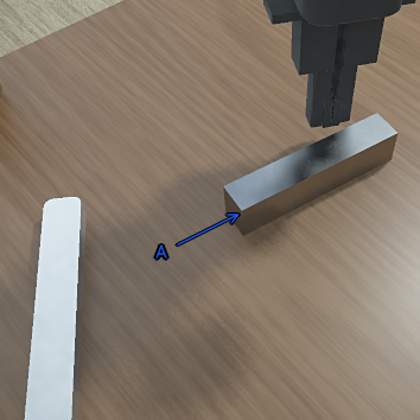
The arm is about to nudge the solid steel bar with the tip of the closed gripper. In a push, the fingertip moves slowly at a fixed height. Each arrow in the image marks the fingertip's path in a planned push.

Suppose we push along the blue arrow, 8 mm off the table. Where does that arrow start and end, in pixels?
From (177, 244) to (237, 214)

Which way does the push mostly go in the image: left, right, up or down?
right

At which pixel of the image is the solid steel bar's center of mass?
(312, 172)

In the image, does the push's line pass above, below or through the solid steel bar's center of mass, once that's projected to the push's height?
Through it

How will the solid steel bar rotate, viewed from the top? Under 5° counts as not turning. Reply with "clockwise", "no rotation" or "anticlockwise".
no rotation
